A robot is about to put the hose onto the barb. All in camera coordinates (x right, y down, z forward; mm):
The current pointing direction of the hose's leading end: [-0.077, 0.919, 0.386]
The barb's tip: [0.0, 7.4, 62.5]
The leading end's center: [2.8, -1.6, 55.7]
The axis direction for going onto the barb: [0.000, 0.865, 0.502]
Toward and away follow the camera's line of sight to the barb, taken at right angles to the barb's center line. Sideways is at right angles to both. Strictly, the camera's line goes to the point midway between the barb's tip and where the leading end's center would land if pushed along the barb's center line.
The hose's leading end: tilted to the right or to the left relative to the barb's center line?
left
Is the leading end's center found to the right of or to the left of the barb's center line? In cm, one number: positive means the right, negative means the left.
0.3
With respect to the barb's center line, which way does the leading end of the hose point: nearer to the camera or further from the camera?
nearer
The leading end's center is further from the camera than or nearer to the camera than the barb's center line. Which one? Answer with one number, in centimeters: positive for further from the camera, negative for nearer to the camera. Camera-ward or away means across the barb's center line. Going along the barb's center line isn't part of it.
-0.1
